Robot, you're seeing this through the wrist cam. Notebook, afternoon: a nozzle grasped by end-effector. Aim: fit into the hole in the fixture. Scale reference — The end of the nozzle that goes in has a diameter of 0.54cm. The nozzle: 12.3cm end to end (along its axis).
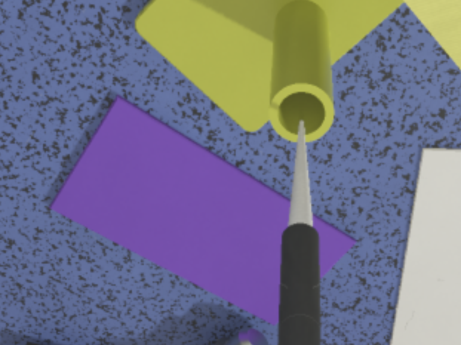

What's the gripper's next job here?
It's lined up and straight, so guide it straight in.
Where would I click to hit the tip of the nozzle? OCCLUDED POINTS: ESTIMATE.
(301, 122)
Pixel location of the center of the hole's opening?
(301, 113)
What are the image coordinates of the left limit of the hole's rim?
(277, 113)
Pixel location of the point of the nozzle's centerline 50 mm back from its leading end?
(300, 250)
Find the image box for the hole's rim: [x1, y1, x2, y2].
[278, 91, 325, 135]
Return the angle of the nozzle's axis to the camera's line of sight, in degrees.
29°
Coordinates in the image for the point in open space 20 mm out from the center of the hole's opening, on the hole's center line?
(301, 158)
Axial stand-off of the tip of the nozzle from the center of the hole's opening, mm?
1.4 mm
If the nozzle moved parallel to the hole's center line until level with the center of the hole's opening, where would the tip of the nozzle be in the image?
(301, 119)
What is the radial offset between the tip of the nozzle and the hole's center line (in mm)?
1.5 mm
